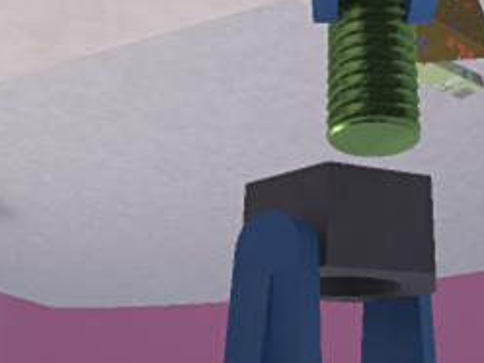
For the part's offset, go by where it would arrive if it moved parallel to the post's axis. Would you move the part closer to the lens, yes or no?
No
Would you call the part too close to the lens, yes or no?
Yes
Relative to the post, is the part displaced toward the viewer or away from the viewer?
Toward the viewer
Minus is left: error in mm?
-4.7 mm
